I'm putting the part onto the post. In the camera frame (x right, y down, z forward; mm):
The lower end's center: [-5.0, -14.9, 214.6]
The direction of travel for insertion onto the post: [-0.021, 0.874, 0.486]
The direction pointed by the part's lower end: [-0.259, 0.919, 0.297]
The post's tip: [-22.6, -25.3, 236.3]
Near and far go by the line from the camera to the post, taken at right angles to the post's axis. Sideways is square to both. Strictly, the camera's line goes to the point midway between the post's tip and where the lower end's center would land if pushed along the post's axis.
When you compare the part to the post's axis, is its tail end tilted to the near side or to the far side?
Far side

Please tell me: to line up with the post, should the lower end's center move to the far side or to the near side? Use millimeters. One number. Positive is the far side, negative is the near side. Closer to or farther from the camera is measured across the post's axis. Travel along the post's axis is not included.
+25

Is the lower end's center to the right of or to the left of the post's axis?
Right

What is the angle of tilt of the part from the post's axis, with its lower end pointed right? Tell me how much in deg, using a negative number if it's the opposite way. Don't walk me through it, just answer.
-14
